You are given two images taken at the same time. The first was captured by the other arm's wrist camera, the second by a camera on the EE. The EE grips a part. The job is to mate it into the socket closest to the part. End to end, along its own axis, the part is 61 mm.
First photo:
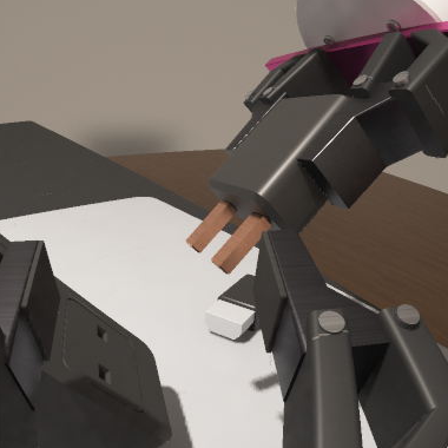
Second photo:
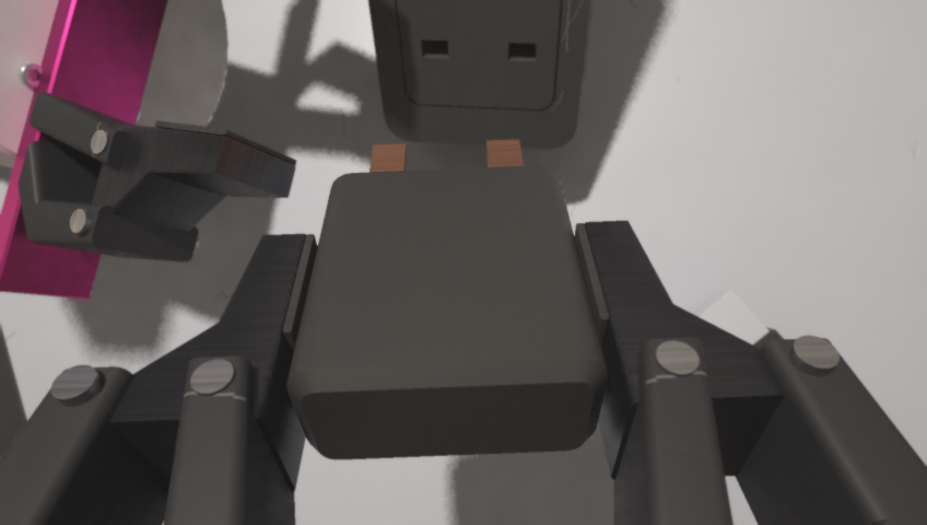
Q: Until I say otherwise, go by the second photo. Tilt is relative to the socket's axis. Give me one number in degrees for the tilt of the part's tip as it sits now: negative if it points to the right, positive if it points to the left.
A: +10.0°
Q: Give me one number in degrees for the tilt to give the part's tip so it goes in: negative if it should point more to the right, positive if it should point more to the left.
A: -10.0°
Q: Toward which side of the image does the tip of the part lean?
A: Left
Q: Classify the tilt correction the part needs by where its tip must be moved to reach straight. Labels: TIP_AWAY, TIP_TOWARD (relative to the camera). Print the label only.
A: TIP_TOWARD
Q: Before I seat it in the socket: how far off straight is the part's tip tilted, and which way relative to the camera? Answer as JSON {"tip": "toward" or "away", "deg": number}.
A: {"tip": "away", "deg": 3.0}
